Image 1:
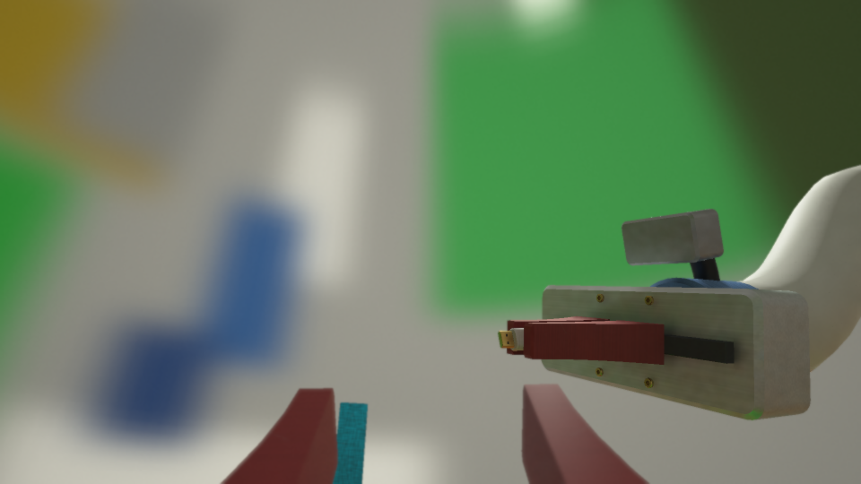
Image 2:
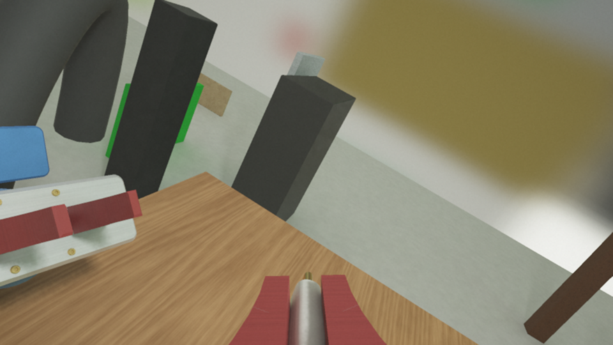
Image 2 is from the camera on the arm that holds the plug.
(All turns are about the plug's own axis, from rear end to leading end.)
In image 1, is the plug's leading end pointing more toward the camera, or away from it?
Toward

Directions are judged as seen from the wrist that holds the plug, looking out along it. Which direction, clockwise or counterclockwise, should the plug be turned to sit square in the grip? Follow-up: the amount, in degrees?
Counterclockwise, 20°

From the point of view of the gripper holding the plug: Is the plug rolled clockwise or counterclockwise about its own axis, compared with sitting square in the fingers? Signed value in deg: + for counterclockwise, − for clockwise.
-20

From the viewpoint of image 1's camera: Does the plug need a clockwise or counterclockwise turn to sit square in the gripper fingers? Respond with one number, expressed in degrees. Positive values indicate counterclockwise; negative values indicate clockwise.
-20

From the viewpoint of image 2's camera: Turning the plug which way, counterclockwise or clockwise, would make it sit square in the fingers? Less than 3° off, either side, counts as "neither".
Counterclockwise

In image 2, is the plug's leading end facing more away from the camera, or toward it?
Away
